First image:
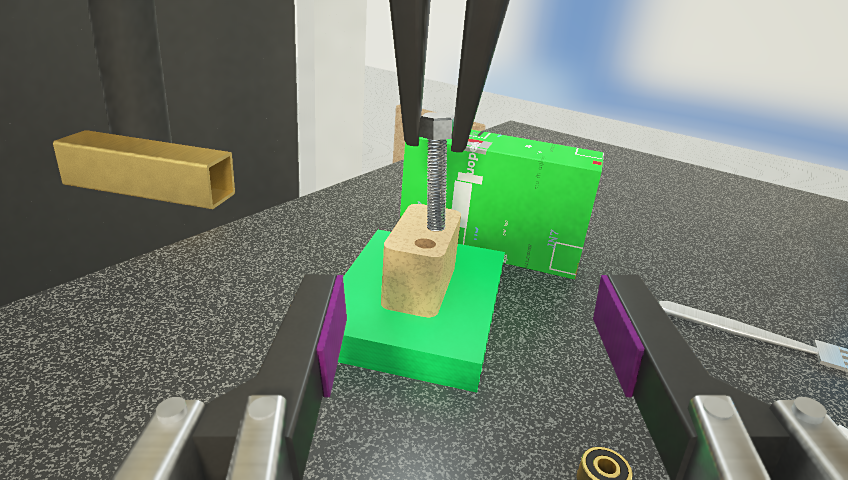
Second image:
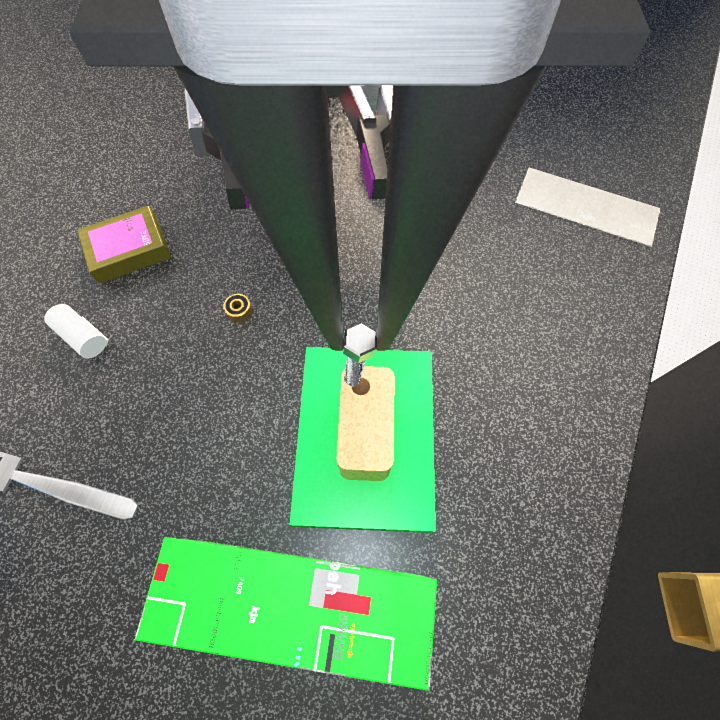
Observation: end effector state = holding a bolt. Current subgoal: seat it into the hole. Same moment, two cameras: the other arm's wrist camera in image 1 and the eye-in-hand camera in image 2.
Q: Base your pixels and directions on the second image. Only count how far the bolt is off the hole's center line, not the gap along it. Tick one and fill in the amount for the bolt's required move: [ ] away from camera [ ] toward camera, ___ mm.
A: Toward camera, 0.8 mm
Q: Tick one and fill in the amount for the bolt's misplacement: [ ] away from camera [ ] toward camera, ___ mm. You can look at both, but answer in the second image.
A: Away from camera, 0.8 mm
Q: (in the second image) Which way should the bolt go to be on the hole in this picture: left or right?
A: right
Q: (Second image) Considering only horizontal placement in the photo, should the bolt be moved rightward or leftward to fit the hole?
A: It should be moved rightward.
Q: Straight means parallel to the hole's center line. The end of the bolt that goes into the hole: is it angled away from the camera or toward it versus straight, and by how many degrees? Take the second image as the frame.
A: Away from the camera, 2°
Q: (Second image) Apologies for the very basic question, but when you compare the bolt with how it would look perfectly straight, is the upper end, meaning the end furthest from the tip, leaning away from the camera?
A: No
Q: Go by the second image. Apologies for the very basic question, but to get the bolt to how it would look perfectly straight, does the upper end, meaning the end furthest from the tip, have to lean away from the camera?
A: Yes
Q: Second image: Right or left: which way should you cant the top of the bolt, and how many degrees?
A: Left, 5 degrees
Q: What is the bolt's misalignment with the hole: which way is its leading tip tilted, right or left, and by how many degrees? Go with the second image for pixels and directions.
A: Left, 5 degrees
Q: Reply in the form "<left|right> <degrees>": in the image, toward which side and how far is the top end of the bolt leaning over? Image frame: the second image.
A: right 5
